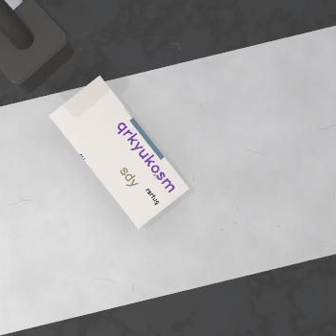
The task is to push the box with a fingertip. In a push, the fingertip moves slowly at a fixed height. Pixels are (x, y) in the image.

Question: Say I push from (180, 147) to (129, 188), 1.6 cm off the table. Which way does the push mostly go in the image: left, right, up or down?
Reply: left

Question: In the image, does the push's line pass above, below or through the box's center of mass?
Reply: Below it

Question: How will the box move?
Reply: It slides, and turns clockwise by about 40° (seen from above).
